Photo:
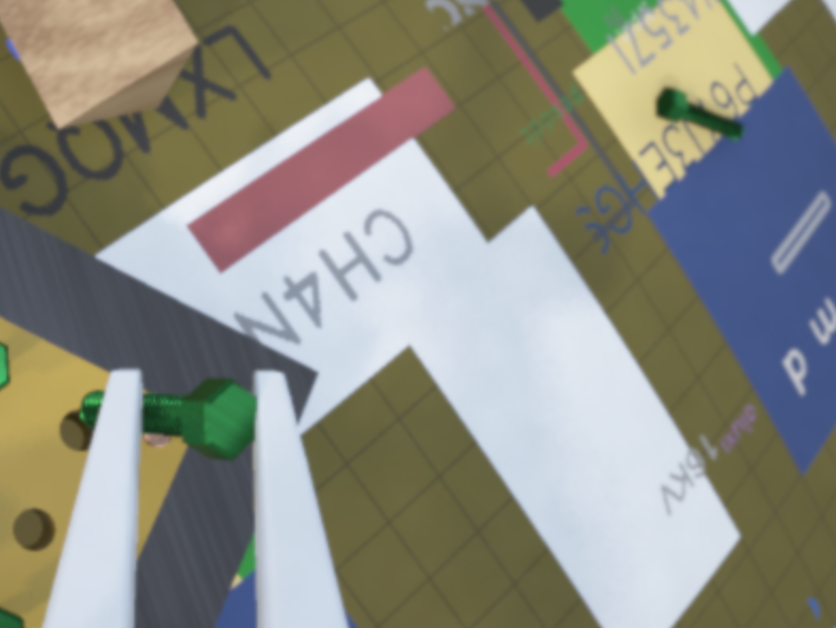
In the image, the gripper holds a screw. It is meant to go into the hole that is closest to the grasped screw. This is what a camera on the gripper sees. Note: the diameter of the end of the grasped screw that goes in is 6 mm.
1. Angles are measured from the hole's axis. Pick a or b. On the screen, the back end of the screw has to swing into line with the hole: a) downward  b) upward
b
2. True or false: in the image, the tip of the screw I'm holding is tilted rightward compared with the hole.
False
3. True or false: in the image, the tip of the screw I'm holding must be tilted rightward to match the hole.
True
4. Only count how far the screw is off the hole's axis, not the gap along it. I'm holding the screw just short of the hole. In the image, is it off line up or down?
up
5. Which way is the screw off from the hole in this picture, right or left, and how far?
Right, 0.8 mm
